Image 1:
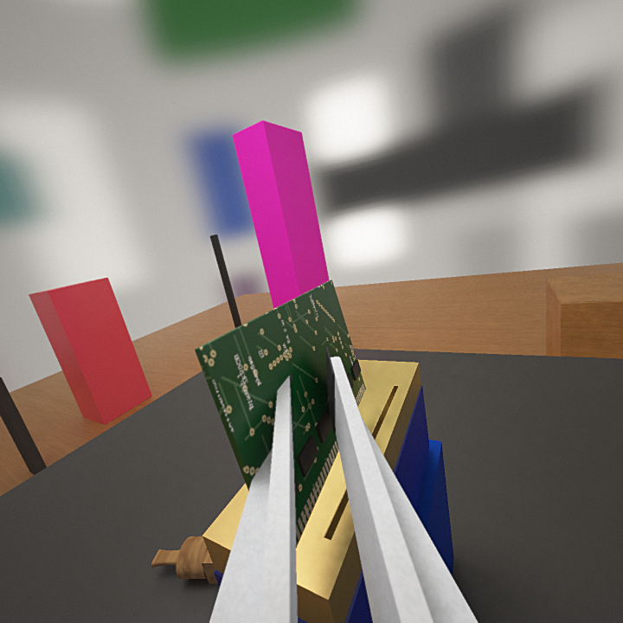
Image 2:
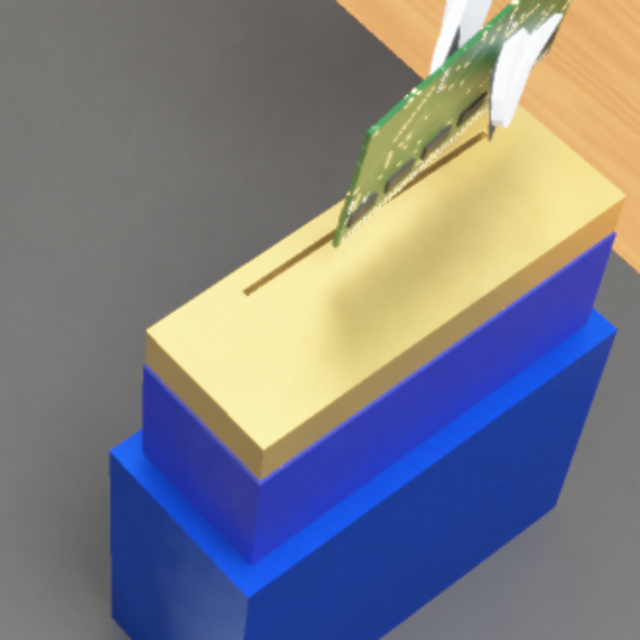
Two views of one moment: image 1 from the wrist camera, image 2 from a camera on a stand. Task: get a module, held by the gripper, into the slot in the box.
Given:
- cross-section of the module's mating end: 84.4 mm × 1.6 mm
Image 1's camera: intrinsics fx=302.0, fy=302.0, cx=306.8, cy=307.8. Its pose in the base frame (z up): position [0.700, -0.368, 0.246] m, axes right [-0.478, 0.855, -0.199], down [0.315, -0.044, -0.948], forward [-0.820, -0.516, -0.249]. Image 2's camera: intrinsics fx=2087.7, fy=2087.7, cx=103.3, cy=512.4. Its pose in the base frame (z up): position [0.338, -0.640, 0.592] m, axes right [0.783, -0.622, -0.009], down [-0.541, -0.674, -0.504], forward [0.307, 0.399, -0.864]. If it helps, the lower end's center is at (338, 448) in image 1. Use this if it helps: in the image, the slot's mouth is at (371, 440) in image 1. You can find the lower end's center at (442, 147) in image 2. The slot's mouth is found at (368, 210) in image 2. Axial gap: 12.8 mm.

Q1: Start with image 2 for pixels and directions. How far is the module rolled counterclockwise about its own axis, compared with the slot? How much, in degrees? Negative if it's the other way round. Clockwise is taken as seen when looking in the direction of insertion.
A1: 7
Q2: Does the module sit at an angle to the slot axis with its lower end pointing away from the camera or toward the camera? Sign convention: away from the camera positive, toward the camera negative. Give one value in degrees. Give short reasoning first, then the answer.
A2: If it were straight, the module would be seen about 41° from end-on
It's seen about 34° from end-on
Its back end leans 41 - 34 = 7° toward the camera, so its lower end points away from the camera
=> 7
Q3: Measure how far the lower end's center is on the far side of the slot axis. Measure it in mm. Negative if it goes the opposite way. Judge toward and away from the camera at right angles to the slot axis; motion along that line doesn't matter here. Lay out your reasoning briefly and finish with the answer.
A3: Image 2: lower end at (442, 147), slot at (368, 210)
Image 1: lower end at (338, 448), slot at (371, 440)
Let g be the gap along the axis, d the offset away from image 2's camera, and s the offset to the right in image 2
s ≈ 15.9 mm
In image 2 it looks 18.7 mm out along the axis: 0.63 g + 0.78 d - 0.02 s = 18.7
In image 1 it looks -1.3 mm out along the axis: 0.77 g - 0.61 d - 0.17 s = -1.3
Solving: g = 12.9 mm, d = 14.0 mm
=> 14.0
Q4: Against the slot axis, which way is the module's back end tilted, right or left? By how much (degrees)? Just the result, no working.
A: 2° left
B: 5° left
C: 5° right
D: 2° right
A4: C
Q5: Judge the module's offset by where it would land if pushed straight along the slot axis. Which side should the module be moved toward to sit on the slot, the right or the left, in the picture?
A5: left
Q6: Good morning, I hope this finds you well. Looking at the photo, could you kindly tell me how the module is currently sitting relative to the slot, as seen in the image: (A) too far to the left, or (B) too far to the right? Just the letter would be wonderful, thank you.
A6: B
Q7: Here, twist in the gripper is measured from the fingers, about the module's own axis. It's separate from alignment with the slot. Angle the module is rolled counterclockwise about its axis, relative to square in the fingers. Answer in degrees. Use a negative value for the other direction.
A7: -26
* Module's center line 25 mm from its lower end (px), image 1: (316, 382)
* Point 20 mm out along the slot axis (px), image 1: (364, 397)
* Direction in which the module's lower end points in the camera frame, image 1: [0.31, 0.94, 0.13]
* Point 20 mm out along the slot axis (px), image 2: (376, 161)
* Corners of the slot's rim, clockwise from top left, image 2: (245, 287), (479, 132), (485, 137), (251, 293)
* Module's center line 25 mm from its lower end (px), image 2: (462, 94)
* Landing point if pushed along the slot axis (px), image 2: (435, 179)
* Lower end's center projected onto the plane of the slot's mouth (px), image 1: (344, 478)
